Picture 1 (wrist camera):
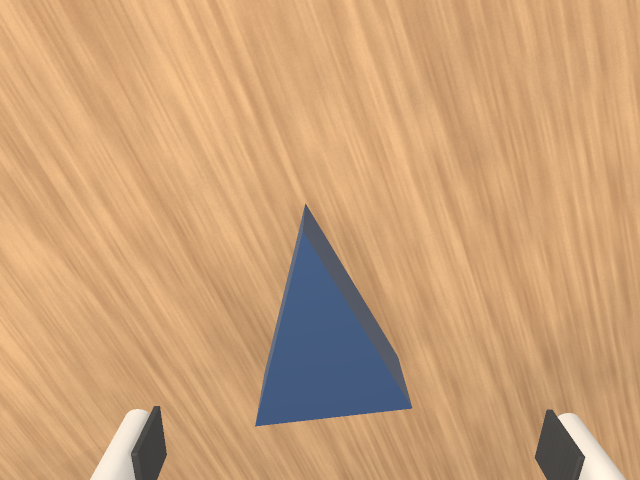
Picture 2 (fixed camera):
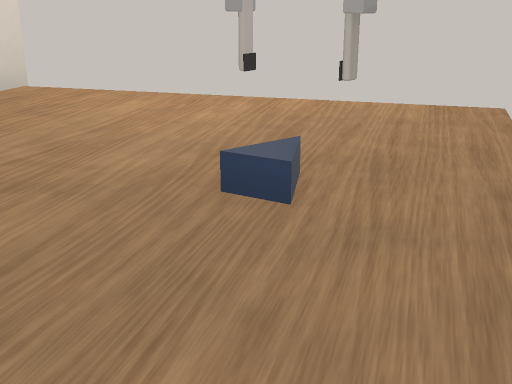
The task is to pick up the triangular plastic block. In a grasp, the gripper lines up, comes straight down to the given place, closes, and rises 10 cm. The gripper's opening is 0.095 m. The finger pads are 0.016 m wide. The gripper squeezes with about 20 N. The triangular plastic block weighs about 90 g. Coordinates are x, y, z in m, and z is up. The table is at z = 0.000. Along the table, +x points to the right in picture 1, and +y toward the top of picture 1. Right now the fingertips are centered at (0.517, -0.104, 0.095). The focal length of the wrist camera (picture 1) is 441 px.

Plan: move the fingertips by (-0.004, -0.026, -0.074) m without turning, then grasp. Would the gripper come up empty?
No

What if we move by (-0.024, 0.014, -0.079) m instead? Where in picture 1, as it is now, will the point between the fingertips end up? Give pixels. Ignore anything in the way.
(281, 256)

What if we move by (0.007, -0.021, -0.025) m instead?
(365, 421)

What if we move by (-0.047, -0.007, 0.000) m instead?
(170, 453)

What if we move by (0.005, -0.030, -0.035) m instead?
(356, 423)

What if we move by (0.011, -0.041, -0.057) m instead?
(367, 402)

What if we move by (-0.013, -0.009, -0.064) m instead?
(308, 326)
